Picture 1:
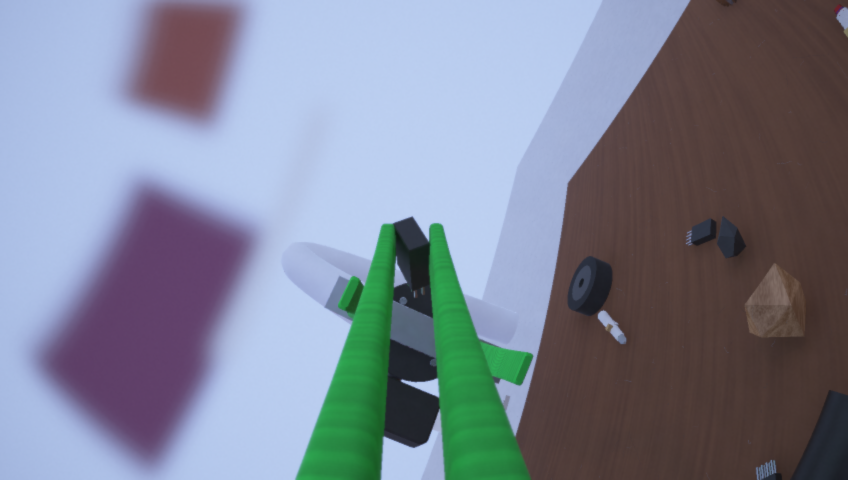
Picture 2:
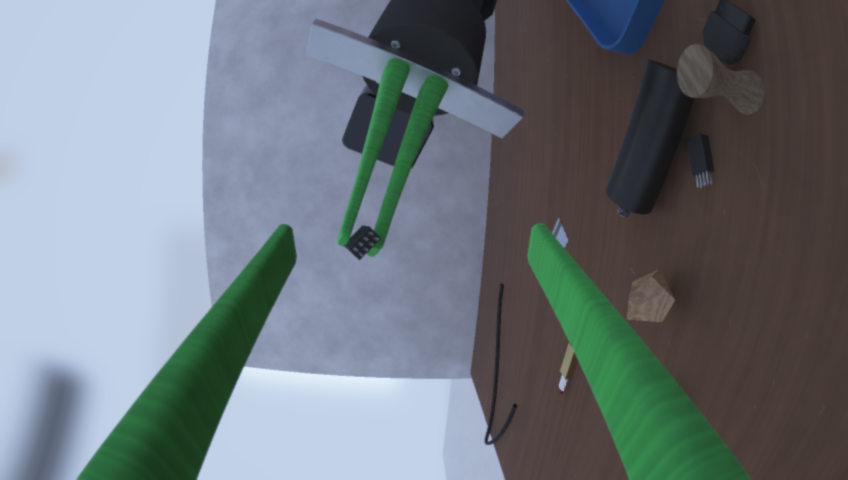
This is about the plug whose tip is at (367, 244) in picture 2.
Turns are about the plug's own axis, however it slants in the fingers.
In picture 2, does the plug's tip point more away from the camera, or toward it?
toward
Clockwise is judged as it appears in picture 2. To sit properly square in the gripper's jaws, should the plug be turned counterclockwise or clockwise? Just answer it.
counterclockwise
